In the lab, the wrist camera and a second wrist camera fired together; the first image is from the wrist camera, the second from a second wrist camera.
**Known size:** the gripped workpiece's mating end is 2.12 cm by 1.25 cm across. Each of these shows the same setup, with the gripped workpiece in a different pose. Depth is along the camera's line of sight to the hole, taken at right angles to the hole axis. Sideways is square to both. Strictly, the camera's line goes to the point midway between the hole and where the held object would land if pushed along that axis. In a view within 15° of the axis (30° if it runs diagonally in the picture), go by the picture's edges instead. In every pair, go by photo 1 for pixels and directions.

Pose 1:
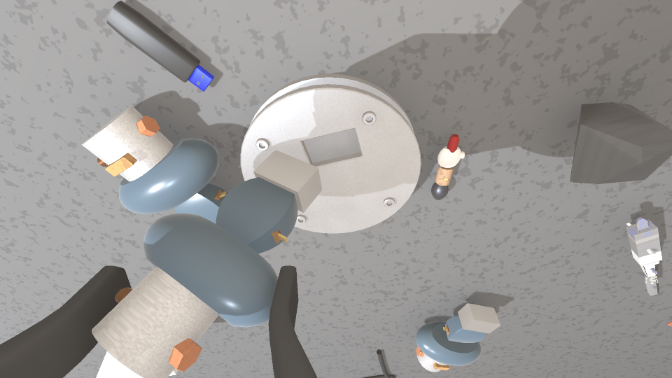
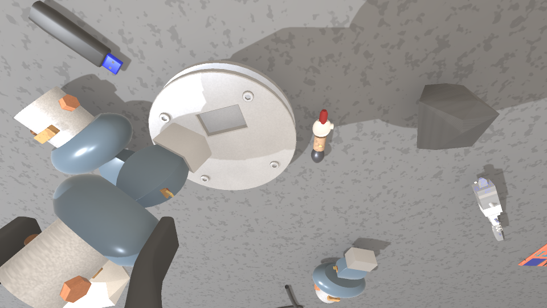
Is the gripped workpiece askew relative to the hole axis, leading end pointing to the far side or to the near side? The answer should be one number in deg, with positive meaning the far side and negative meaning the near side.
-17
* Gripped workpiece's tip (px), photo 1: (299, 169)
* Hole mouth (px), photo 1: (332, 149)
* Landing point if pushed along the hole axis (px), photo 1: (302, 154)
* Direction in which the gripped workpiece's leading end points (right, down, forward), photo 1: [0.53, -0.68, 0.50]

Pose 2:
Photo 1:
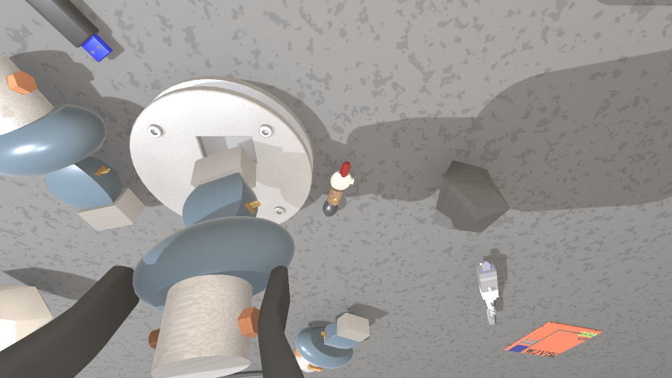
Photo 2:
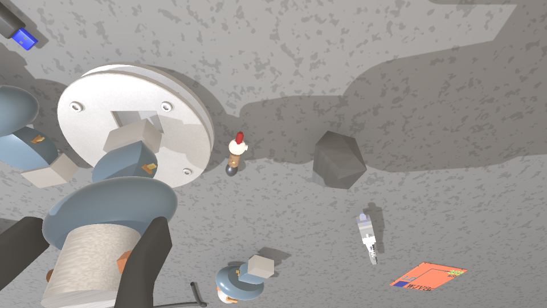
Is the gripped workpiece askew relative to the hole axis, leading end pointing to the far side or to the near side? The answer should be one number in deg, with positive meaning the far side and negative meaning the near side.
-2
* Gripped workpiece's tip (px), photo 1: (226, 162)
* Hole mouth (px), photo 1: (227, 151)
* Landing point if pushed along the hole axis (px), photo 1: (229, 156)
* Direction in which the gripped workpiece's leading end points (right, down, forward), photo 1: [-0.15, -0.74, 0.65]
